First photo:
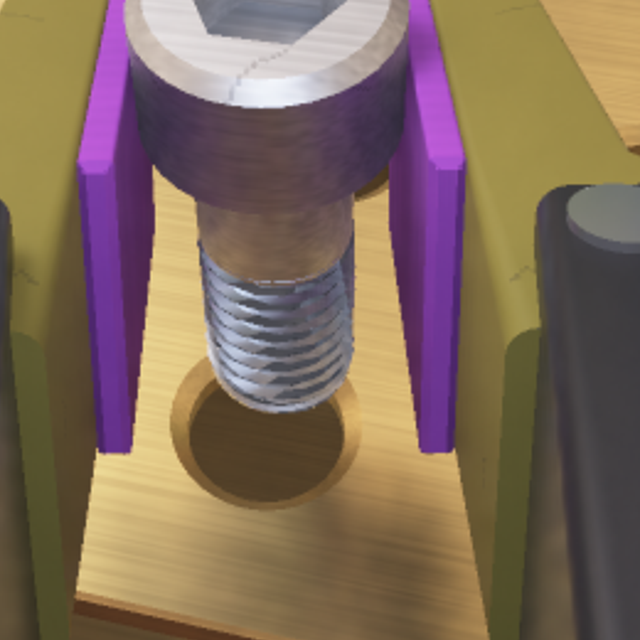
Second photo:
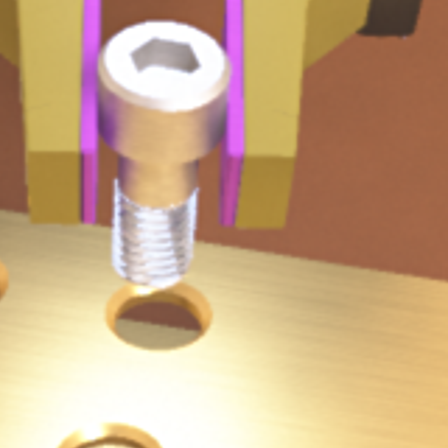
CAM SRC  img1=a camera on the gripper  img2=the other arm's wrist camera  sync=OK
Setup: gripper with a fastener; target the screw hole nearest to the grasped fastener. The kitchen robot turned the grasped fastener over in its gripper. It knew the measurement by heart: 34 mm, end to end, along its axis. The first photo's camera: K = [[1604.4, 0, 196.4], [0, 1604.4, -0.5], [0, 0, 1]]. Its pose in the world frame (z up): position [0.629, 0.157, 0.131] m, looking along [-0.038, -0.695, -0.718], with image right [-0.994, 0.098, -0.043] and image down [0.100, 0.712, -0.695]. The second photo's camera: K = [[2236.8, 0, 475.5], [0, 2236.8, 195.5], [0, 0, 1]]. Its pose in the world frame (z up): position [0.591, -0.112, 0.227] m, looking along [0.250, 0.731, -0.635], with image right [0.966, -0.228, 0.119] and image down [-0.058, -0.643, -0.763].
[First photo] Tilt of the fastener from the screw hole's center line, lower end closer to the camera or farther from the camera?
Closer

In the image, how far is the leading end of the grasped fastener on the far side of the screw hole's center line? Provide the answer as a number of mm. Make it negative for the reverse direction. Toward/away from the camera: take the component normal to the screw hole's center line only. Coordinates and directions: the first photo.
0

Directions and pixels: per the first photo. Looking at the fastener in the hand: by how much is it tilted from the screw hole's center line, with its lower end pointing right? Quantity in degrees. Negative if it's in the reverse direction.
1
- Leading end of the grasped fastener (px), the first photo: (281, 355)
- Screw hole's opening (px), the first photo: (265, 420)
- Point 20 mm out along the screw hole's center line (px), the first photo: (262, 259)
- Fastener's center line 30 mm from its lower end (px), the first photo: (267, 39)
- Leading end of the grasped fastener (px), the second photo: (151, 263)
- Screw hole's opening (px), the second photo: (158, 314)
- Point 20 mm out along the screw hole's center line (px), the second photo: (163, 196)
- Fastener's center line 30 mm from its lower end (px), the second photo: (163, 83)
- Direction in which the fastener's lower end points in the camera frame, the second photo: [-0.14, 0.73, 0.67]
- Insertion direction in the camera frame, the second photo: [-0.12, 0.76, 0.63]
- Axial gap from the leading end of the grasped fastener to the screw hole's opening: 9 mm
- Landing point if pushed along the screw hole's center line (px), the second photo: (149, 313)
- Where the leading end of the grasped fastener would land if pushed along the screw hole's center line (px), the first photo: (281, 420)
